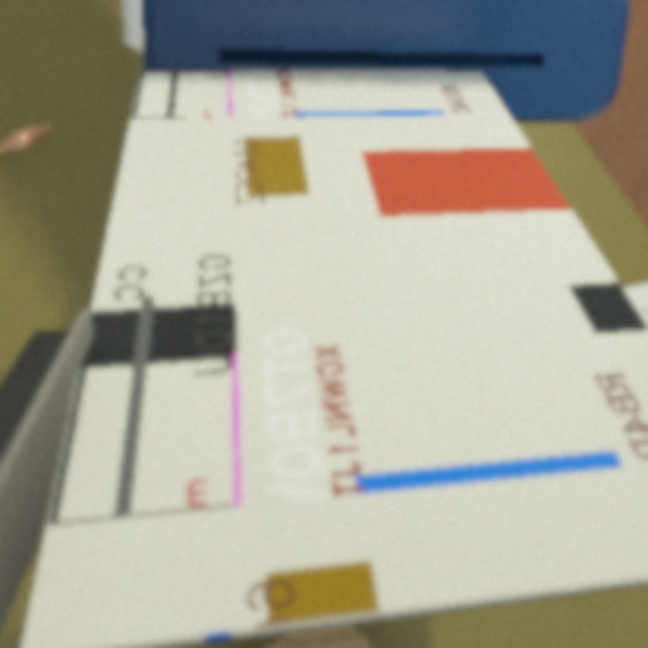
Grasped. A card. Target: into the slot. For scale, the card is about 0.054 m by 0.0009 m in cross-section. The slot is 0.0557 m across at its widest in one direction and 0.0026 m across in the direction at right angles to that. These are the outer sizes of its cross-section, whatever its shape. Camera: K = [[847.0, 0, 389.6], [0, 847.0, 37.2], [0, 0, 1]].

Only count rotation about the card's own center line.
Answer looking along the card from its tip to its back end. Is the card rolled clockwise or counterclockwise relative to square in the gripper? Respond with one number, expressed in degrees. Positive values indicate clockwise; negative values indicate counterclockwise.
-2
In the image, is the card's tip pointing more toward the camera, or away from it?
away
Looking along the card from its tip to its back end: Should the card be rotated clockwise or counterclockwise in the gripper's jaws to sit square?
clockwise
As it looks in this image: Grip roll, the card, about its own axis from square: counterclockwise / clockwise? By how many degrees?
2 degrees clockwise
